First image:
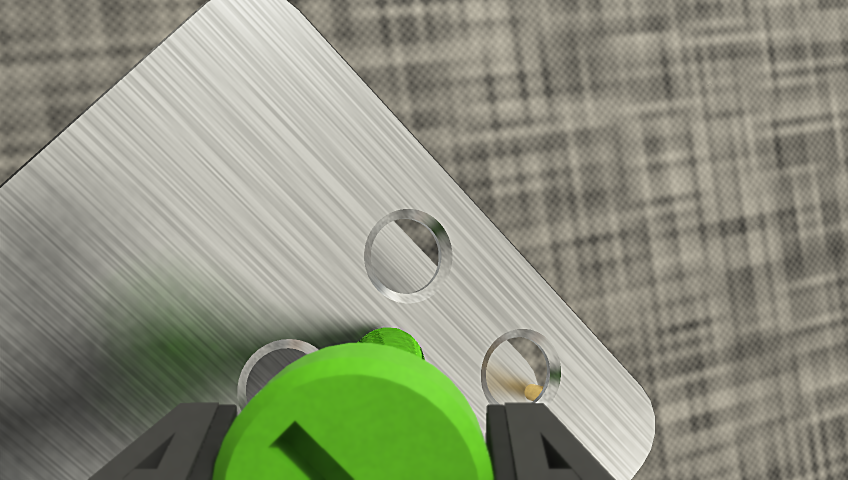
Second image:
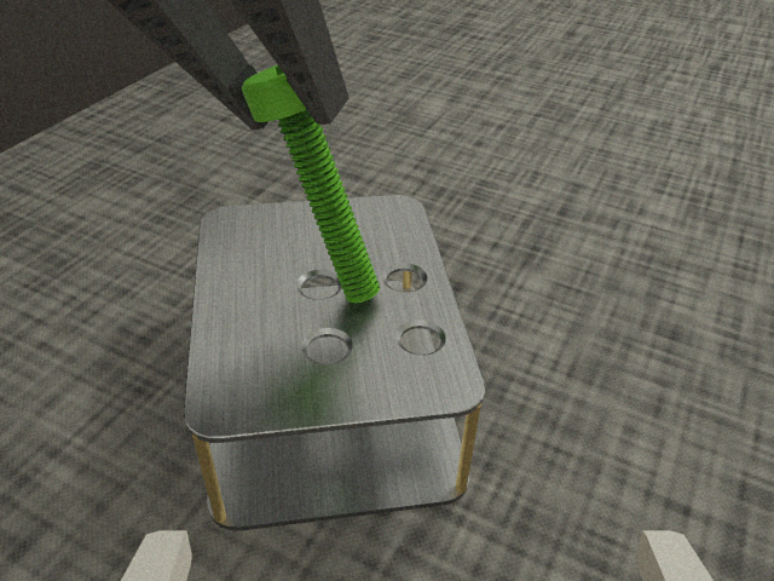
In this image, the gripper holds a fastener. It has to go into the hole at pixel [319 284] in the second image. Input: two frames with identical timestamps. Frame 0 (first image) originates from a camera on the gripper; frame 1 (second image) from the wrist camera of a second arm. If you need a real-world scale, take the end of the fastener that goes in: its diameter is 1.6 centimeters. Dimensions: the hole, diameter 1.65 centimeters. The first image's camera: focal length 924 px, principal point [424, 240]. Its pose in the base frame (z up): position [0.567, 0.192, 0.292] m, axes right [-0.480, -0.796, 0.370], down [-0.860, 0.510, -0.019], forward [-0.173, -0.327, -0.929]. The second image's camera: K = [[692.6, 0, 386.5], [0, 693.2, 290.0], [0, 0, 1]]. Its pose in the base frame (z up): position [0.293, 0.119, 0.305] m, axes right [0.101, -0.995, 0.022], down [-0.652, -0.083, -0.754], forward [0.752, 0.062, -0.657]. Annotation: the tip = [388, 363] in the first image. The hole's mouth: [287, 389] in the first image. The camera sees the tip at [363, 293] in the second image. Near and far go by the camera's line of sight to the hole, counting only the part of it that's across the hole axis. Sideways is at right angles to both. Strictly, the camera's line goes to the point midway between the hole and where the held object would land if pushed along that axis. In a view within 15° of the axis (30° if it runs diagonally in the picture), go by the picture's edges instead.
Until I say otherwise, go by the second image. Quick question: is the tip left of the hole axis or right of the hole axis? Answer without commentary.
right
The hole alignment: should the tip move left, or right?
left
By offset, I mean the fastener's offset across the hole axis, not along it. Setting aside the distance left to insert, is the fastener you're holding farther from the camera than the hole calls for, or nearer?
Nearer
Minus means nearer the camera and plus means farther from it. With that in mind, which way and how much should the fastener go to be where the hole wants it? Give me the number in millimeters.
+10.2 mm
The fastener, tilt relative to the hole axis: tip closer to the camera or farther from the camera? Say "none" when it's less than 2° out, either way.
closer
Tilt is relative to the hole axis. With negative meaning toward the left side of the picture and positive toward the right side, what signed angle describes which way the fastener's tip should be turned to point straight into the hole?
-17.7°
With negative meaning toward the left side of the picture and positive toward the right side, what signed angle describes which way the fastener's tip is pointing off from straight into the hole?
+17.7°
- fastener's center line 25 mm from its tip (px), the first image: [382, 383]
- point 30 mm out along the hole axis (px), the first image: [327, 411]
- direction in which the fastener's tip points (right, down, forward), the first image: [0.00, -0.02, 1.00]
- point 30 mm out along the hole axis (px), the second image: [316, 229]
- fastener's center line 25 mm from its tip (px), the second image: [344, 243]
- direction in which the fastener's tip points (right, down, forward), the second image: [0.30, 0.83, 0.47]
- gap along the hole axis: 2.8 mm
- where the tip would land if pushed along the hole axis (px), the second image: [363, 298]
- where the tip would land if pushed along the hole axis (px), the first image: [383, 362]
